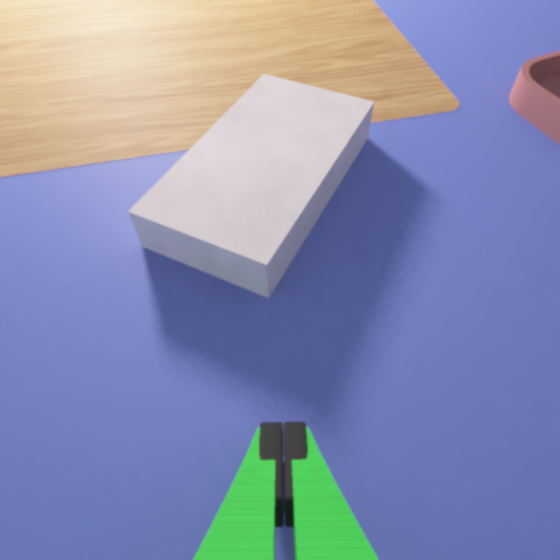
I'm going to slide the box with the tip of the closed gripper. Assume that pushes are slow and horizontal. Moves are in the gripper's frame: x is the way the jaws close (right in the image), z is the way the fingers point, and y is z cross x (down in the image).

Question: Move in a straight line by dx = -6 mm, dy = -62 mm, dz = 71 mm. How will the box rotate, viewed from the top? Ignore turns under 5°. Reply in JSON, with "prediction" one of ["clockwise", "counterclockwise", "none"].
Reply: {"prediction": "none"}

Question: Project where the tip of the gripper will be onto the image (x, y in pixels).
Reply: (267, 232)

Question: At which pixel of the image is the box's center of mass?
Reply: (265, 169)

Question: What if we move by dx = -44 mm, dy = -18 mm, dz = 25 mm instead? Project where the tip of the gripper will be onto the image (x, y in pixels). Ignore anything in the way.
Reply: (169, 357)
